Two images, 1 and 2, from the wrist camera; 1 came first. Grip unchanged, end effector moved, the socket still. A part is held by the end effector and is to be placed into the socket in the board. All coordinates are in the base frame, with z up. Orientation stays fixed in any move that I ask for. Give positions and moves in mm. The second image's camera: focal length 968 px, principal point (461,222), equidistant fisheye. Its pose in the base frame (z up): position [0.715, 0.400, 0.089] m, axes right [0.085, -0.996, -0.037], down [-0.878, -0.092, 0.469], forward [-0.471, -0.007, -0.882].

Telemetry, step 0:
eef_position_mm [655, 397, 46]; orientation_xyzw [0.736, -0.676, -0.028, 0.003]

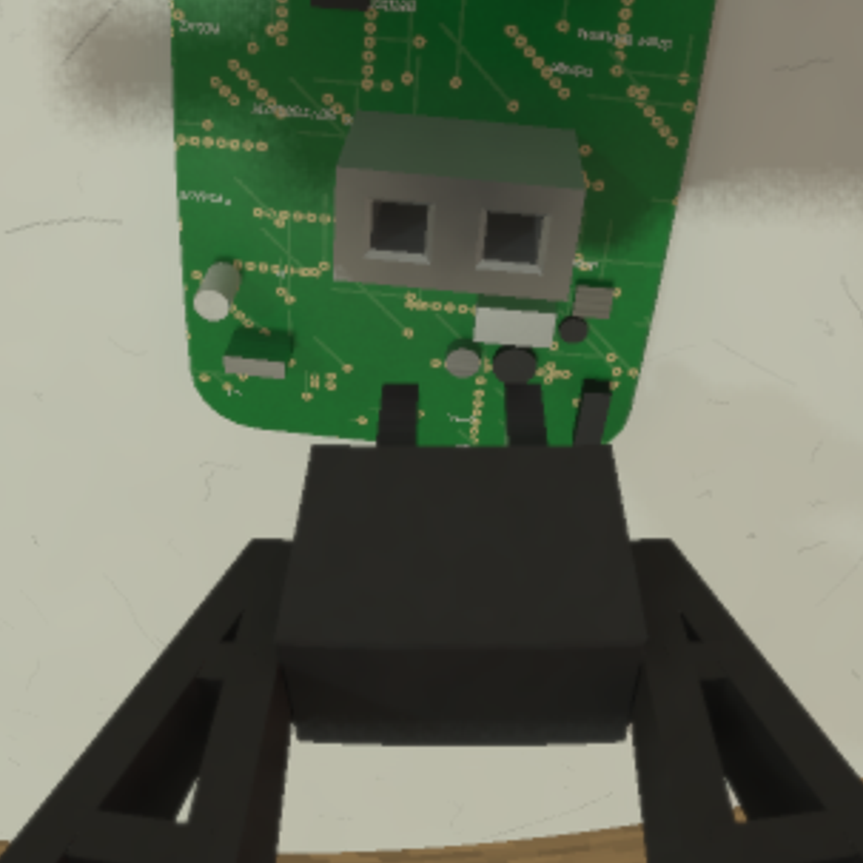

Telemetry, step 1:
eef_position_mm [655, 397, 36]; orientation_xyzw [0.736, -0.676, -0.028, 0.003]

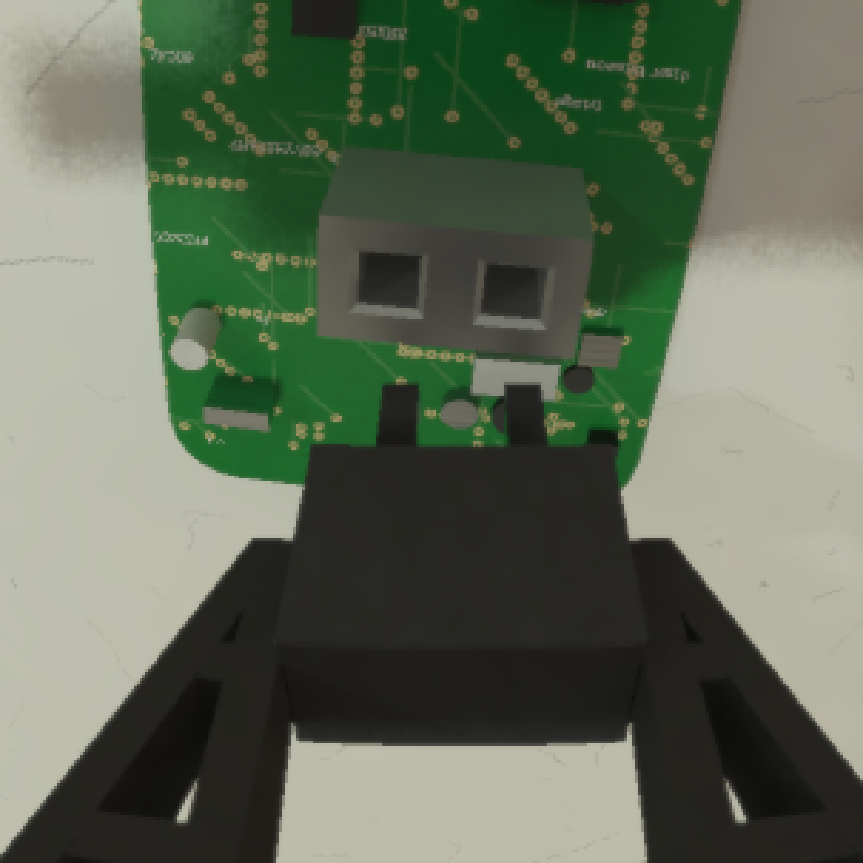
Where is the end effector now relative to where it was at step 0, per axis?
[0, 0, -10]
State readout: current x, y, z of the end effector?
[655, 397, 36]
